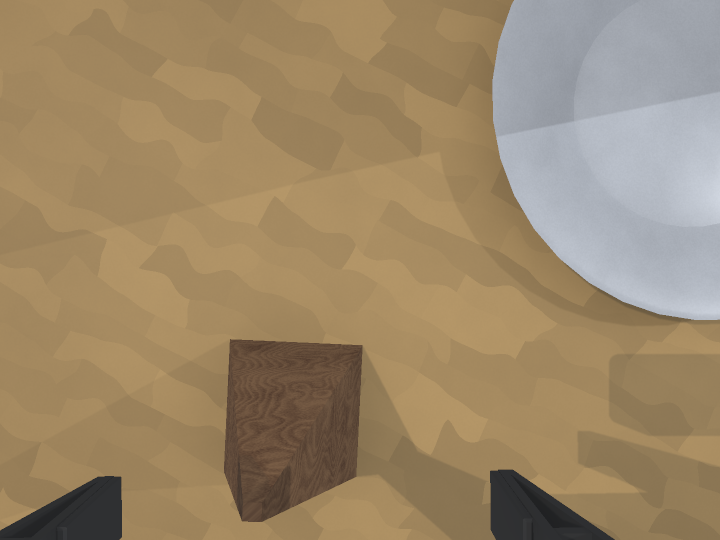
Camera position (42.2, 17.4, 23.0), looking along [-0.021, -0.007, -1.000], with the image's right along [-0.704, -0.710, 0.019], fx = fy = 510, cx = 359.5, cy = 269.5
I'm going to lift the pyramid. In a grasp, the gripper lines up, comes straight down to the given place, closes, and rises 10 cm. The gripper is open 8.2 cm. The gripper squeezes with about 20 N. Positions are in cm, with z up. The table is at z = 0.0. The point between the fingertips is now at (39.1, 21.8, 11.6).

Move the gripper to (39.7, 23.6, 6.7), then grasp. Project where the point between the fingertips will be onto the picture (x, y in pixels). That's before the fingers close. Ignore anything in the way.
(265, 456)

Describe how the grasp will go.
It's held firmly, and lifts cleanly.
